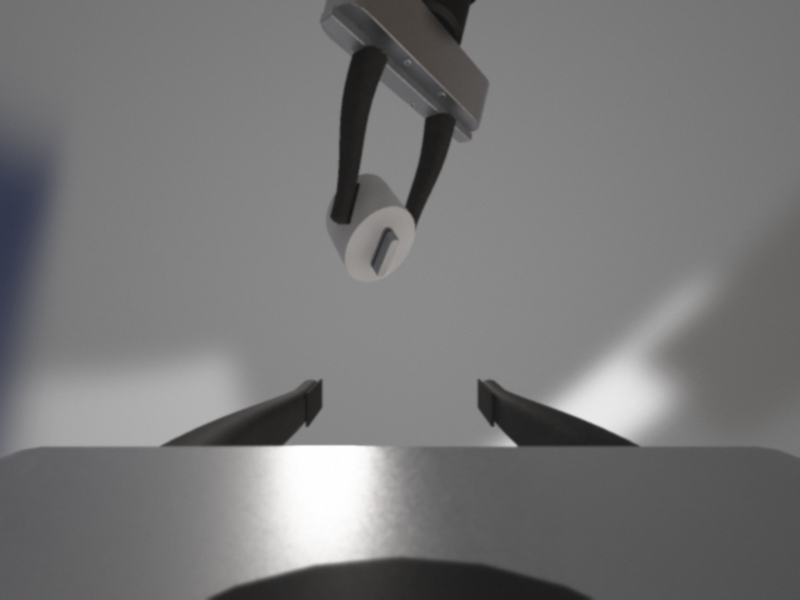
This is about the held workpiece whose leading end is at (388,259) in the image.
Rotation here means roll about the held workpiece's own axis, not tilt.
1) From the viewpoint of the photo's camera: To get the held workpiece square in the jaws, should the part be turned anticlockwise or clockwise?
Clockwise

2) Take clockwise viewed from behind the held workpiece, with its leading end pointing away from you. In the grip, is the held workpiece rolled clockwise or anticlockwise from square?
Clockwise

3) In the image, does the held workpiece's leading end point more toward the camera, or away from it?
Toward
